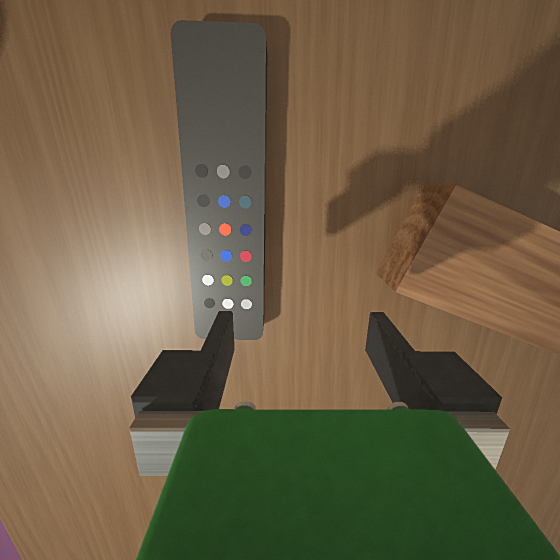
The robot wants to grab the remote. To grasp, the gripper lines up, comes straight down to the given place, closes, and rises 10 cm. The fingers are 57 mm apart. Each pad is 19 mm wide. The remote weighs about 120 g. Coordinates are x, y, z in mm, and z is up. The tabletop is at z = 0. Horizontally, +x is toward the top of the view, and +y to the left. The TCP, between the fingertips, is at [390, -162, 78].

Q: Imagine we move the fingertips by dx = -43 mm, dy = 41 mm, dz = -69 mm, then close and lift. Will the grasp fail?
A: No.

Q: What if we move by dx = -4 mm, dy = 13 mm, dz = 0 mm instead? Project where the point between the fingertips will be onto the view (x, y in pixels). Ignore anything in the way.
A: [271, 337]

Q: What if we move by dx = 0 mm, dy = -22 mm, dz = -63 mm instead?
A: [327, 281]

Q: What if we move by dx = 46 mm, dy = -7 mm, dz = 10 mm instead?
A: [327, 227]

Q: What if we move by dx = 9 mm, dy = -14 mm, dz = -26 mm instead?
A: [324, 289]

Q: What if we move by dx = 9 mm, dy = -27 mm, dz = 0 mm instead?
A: [364, 310]

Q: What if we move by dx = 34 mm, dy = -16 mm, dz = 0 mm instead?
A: [342, 252]

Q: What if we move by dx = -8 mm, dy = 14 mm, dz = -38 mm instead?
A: [270, 309]
